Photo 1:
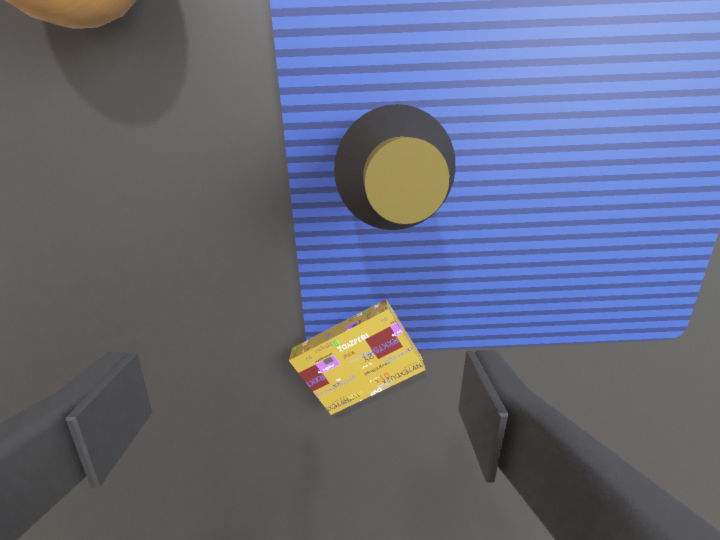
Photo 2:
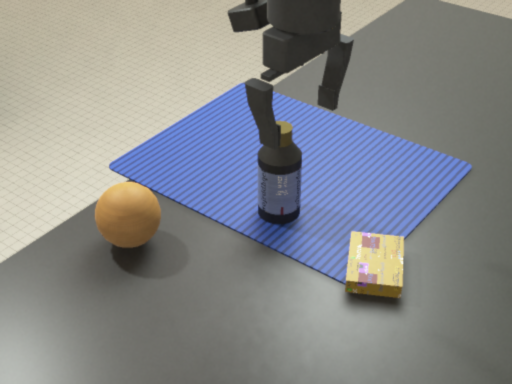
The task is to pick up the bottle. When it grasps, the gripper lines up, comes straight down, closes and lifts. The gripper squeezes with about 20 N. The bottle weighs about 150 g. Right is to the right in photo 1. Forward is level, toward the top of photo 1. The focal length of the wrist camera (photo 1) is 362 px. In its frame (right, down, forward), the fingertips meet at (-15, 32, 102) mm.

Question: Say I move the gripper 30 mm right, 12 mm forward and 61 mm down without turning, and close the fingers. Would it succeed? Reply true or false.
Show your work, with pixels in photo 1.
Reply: Open fingertips: (287, 266) and (493, 266)
Their height above the table: 96 mm
Way in: clear.
Between the pads: nothing. They close 12 mm to the side of it.
Answer: false

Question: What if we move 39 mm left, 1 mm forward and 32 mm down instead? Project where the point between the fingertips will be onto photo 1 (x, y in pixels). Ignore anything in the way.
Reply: (207, 323)

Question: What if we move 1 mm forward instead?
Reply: (304, 378)

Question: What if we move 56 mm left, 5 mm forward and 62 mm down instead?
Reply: (191, 282)

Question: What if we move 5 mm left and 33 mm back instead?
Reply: (296, 468)
